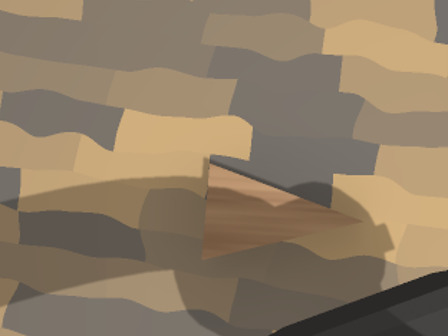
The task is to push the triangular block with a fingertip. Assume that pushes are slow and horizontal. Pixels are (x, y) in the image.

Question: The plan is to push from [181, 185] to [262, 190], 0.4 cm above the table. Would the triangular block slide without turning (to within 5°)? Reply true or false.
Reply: false
